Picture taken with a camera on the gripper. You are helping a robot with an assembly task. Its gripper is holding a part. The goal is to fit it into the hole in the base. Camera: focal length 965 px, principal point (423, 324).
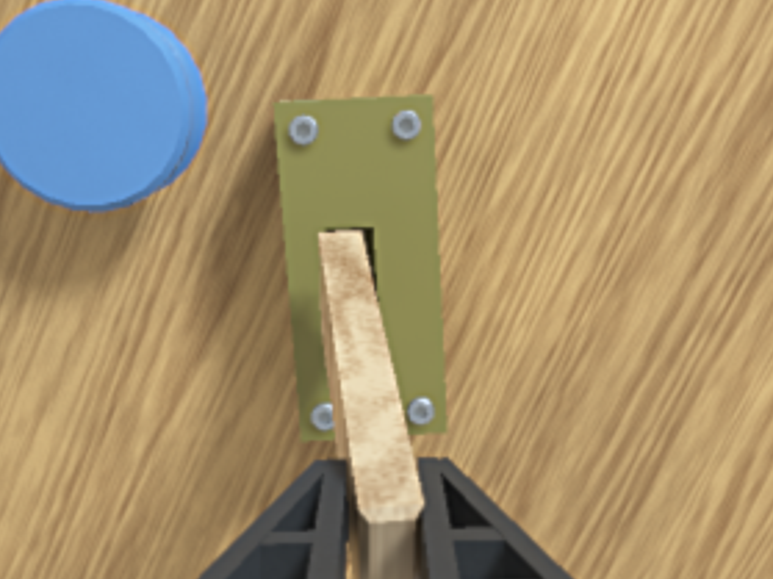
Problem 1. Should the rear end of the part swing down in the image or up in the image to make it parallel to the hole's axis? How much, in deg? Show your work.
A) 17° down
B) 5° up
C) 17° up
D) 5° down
Leading end at (340, 276)
50 mm back along its center line: (367, 434)
If it were straight, that would be at (326, 342)
The difference has a component of 97.4 px down in the image
At about 6.53 px/mm, that's 97.4 / 6.53 = 14.9 mm
Its rear end leans asin(14.9 / 50) = 17° that way, so its leading end points up in the image
Final answer: C
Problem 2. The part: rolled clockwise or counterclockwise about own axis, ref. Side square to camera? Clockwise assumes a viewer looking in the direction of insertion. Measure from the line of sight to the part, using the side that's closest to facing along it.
clockwise
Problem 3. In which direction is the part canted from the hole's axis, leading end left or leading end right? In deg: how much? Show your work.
Leading end at (340, 276)
50 mm back along its center line: (367, 434)
If it were straight, that would be at (326, 342)
The difference has a component of 38.5 px right
At about 6.86 px/mm, that's 38.5 / 6.86 = 5.6 mm
Its rear end leans asin(5.6 / 50) = 6° that way, so its leading end points left
Final answer: 6° left
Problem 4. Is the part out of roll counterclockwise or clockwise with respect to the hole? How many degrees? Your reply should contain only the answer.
3° clockwise
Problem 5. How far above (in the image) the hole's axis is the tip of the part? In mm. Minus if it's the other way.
2.9
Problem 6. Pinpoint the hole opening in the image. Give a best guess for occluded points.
(352, 281)
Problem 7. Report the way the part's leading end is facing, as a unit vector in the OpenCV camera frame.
[-0.15, -0.51, 0.84]
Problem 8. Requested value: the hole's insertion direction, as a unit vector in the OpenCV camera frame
[-0.04, -0.24, 0.97]
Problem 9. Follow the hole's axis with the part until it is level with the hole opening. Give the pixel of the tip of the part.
(341, 267)
